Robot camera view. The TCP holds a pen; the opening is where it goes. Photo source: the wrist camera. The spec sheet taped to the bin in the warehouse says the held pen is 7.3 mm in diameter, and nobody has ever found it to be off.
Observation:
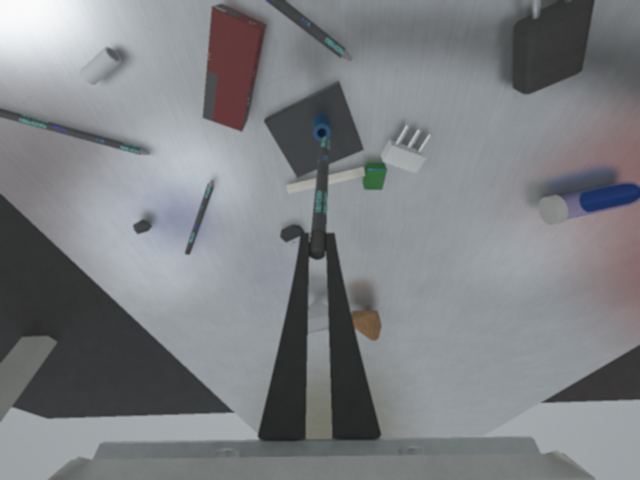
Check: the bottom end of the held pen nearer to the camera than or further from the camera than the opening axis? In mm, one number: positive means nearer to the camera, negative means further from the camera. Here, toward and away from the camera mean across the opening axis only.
0.0

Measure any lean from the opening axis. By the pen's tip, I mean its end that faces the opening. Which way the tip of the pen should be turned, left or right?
It should be turned to the left.

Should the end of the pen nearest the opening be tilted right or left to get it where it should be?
left

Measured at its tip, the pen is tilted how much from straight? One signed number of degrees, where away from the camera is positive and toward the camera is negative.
+2.6°

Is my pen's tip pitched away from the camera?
Yes.

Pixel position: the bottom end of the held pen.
(325, 137)

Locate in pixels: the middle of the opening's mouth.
(321, 133)

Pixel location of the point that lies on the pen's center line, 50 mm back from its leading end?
(323, 166)

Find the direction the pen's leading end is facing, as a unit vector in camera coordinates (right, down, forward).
[0.04, -0.67, 0.74]

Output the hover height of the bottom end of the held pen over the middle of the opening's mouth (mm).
8.1 mm

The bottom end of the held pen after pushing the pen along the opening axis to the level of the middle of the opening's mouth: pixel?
(325, 132)
